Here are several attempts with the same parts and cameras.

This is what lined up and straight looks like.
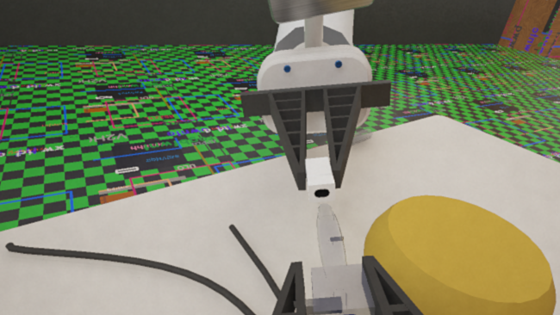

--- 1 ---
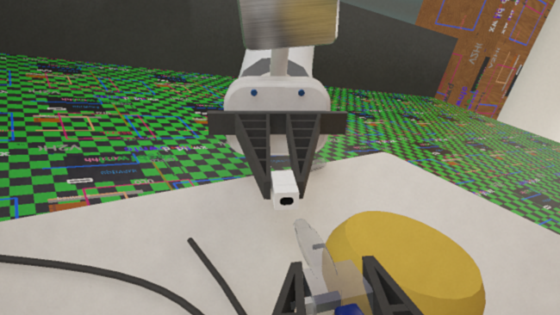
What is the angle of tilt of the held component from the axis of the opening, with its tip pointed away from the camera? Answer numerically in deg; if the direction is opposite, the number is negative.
4
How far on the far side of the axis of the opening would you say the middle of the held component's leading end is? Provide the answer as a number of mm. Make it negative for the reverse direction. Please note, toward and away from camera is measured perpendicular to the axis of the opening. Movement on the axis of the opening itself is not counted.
-0.4
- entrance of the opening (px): (286, 201)
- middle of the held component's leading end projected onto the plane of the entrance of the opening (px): (293, 198)

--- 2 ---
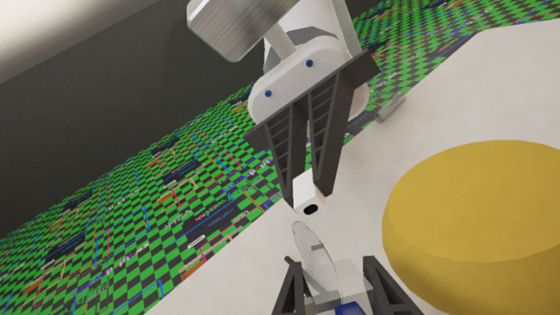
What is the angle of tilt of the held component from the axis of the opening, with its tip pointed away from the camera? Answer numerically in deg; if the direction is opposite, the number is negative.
10
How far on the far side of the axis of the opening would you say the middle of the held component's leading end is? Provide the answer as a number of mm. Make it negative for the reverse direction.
4.1
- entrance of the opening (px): (310, 209)
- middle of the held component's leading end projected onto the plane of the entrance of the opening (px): (296, 218)

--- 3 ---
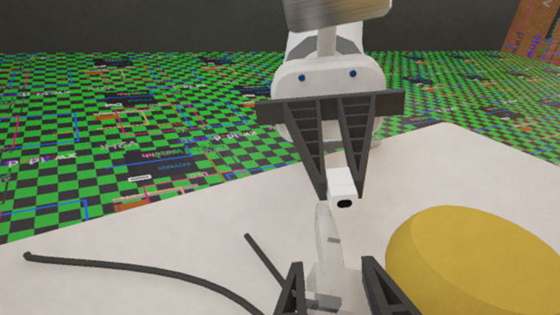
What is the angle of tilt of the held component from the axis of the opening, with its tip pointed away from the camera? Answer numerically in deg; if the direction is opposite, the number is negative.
-2
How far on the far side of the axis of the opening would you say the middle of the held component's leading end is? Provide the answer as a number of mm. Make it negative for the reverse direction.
-6.8
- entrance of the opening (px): (344, 203)
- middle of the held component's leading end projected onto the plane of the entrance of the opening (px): (320, 195)

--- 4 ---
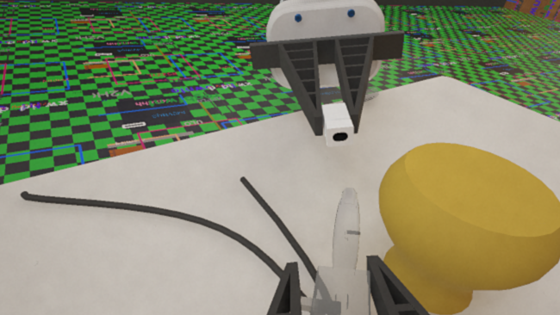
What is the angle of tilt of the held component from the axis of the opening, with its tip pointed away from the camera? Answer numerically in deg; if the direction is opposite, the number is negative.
-6
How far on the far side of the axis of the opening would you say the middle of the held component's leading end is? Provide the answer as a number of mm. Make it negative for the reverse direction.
8.7
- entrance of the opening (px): (340, 136)
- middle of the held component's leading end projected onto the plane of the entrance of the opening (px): (340, 154)

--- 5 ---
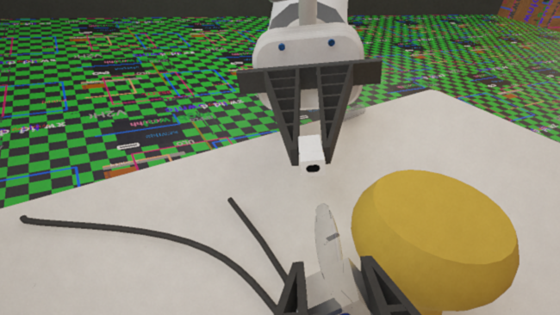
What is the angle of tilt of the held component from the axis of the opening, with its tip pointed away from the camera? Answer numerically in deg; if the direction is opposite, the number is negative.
4
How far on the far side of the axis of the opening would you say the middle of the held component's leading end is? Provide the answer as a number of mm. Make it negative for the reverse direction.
0.4
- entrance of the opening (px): (313, 168)
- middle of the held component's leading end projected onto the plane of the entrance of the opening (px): (315, 168)
